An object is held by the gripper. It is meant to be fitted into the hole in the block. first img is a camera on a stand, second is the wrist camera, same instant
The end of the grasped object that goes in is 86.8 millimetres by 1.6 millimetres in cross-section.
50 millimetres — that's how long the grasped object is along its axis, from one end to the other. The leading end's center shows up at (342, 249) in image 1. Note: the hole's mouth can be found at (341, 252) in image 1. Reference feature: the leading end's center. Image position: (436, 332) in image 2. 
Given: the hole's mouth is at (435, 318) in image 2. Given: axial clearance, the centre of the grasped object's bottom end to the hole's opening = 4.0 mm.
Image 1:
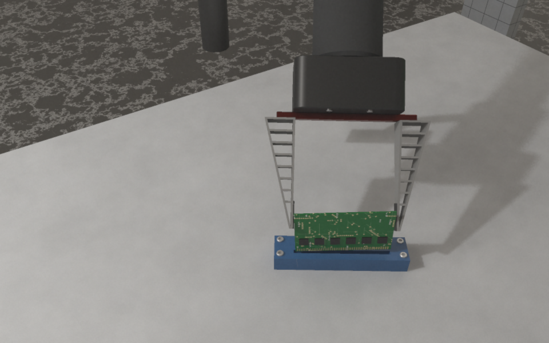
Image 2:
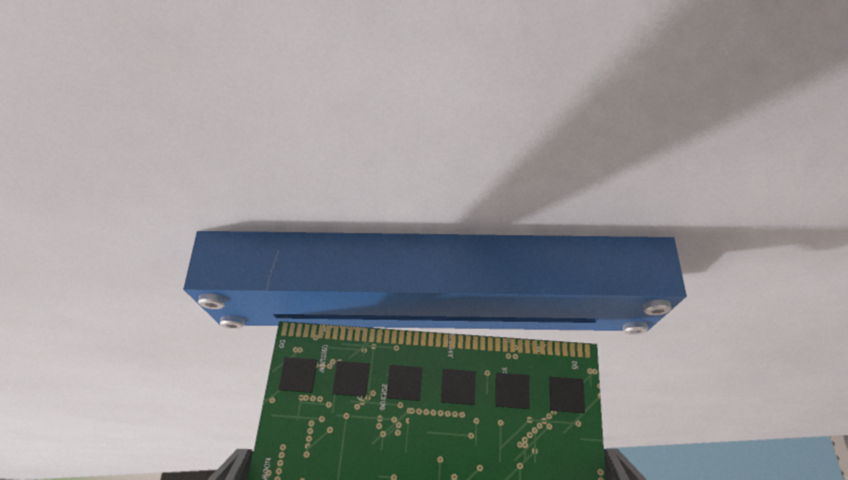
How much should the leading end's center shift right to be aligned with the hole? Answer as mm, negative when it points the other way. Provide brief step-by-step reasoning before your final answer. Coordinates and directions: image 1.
Leading end at (342, 249), hole at (341, 252)
Gap along the axis ≈ 4.0 mm
Pushed straight in, it lands at (342, 252)
Its miss has a component of 0.5 px right
Scale that way ≈ 1.1 px/mm
Offset = 0.5 / 1.1 = 0.5 mm
=> -0.5
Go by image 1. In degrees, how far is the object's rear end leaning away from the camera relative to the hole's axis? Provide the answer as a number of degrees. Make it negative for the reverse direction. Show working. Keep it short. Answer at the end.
Leading end at (342, 249)
50 mm back along its center line: (344, 213)
If it were straight, that would be at (348, 211)
The difference has a component of 1.6 px toward the camera
At about 0.85 px/mm, that's 1.6 / 0.85 = 1.9 mm
Its rear end leans asin(1.9 / 50) = 2° that way, so its leading end points away from the camera
=> -2
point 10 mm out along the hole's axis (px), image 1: (342, 245)
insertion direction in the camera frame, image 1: [0.00, 0.75, 0.66]
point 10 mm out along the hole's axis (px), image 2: (435, 354)
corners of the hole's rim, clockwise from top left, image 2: (272, 313), (599, 318), (595, 323), (275, 318)
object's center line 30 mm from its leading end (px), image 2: (428, 449)
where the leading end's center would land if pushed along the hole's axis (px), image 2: (436, 318)
